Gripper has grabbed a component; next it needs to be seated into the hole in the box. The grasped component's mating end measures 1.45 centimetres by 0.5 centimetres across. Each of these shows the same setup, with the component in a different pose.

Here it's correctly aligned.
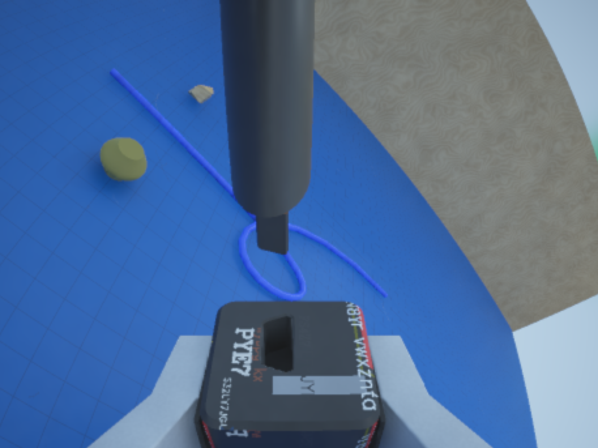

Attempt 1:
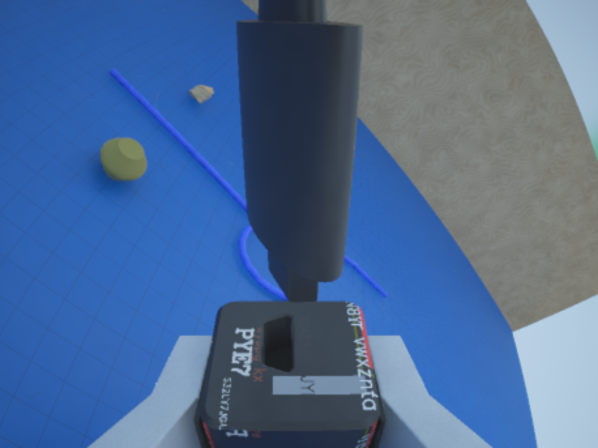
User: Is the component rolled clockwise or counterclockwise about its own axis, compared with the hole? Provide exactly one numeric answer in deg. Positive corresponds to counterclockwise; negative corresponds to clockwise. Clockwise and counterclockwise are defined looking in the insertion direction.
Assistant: 23.5
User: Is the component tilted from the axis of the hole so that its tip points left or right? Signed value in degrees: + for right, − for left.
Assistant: 0.0
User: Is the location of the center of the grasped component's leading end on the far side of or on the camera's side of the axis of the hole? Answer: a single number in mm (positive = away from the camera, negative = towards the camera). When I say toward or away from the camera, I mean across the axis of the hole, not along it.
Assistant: 0.5
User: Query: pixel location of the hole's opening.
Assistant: [277, 341]
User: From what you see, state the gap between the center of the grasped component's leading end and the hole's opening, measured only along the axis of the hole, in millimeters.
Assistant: 16.2 mm

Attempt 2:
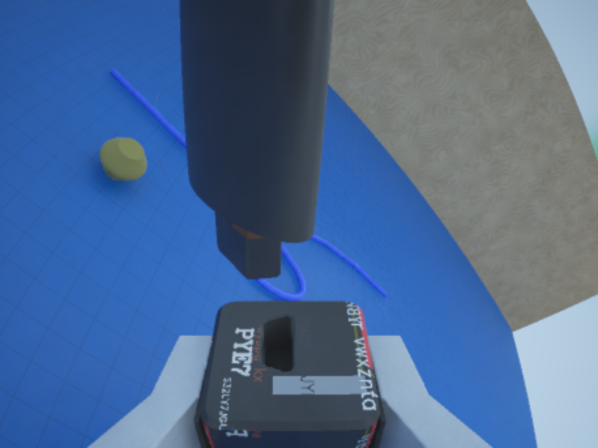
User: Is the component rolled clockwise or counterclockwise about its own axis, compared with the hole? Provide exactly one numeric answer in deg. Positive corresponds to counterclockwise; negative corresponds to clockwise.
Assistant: 35.1
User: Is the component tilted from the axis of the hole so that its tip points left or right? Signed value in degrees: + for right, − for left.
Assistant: -2.8
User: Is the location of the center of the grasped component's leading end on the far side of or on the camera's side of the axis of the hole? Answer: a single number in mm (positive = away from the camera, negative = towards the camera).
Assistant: -4.7
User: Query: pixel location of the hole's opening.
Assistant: [277, 341]
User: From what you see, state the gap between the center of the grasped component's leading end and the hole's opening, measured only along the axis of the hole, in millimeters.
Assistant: 26.0 mm

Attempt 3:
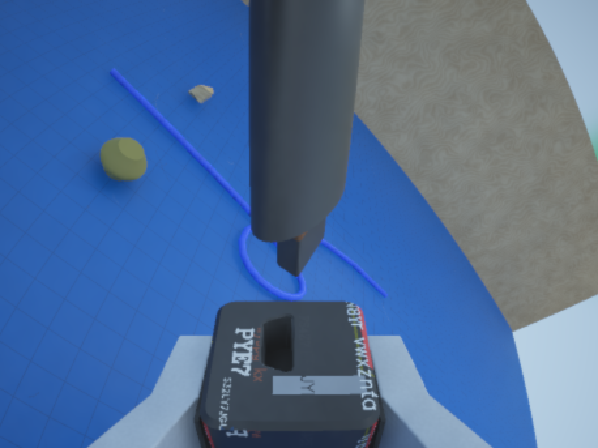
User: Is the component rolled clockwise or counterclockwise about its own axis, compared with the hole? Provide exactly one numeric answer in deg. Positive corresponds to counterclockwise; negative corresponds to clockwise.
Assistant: -22.5
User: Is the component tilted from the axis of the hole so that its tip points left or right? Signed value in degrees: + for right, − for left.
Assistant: -2.1
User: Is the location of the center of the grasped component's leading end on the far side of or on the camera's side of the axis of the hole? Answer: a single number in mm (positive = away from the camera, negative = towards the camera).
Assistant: 2.1
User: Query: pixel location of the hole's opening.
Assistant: [277, 341]
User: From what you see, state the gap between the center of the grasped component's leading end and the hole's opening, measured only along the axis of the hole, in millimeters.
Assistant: 22.0 mm

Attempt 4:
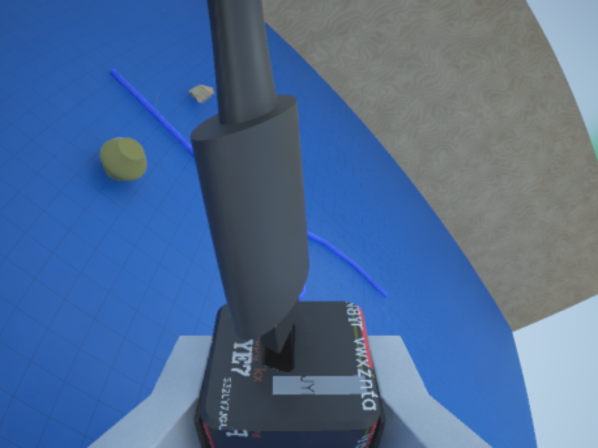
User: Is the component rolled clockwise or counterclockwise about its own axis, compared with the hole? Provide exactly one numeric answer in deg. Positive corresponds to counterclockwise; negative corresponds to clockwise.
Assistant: -17.8
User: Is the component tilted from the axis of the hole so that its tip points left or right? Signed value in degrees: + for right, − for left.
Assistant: 4.8
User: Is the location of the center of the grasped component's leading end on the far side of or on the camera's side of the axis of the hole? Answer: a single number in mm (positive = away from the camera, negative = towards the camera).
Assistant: 1.8
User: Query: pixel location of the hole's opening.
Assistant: [277, 341]
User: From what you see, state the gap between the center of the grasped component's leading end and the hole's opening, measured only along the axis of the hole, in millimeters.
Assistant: 1.9 mm

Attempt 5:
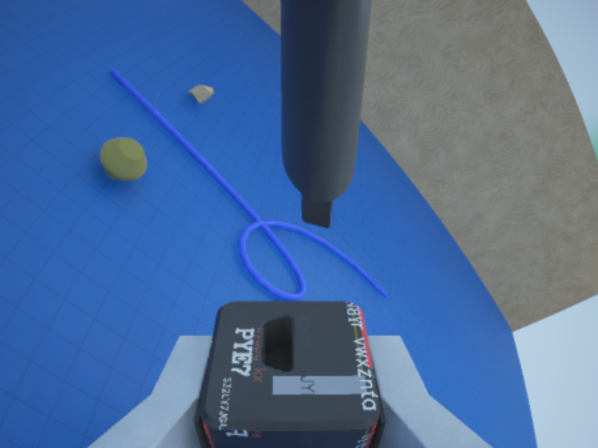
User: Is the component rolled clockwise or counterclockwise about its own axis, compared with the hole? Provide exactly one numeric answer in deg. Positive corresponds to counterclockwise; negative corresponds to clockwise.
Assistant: 0.0
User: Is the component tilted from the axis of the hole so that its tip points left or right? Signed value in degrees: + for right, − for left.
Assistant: -0.3
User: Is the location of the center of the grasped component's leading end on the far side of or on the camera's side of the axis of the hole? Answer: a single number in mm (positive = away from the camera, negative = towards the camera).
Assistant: 8.0
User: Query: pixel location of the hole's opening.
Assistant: [277, 341]
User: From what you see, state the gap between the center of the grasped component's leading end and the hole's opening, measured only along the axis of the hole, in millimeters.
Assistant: 29.0 mm
